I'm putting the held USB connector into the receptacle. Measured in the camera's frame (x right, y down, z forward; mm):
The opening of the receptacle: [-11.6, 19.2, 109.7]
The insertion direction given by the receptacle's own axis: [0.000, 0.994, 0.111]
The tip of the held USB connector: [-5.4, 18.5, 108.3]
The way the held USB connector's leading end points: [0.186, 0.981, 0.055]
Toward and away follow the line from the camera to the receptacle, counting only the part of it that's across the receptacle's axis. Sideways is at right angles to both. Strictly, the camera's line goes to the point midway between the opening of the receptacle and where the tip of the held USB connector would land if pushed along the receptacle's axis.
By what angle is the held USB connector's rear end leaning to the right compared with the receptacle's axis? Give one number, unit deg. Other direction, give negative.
-10
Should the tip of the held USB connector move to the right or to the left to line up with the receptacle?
Left
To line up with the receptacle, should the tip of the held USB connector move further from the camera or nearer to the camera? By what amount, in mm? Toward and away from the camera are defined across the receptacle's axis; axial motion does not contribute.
2 mm further
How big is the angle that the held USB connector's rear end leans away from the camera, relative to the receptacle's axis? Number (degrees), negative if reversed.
+4
